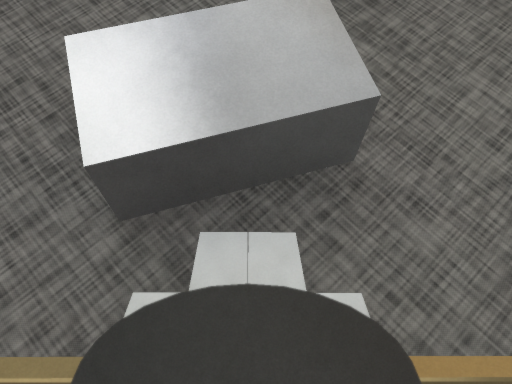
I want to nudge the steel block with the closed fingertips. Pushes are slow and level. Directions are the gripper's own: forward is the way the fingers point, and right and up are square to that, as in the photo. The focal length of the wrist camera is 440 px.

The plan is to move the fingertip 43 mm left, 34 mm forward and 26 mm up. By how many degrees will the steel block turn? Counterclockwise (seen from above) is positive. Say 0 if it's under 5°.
-36

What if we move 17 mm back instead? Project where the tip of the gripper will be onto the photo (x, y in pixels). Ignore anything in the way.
(247, 287)
